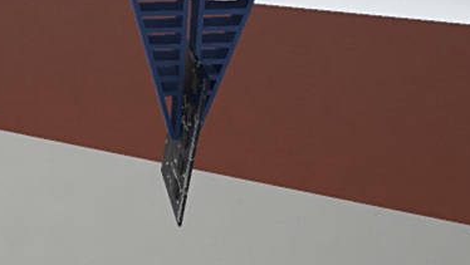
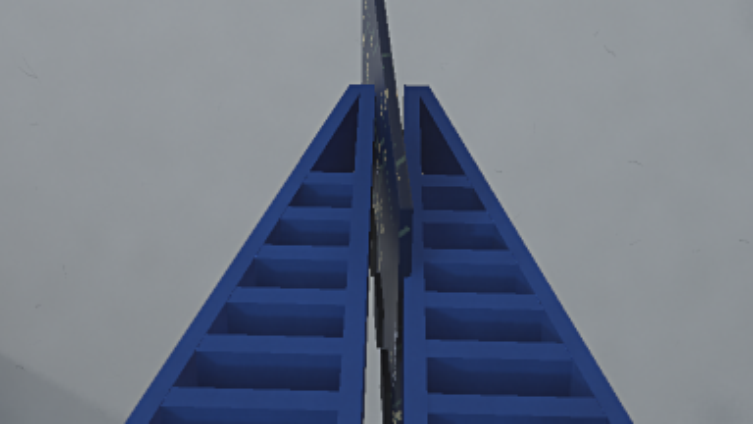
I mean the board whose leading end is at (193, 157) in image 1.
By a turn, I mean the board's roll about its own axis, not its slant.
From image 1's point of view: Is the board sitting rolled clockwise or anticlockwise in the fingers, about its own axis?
Clockwise
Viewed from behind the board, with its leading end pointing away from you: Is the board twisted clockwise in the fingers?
No
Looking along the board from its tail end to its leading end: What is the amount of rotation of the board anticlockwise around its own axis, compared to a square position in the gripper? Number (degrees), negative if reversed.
5.3
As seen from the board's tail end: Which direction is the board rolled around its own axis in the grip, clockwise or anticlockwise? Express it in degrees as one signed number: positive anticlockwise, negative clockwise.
5.3
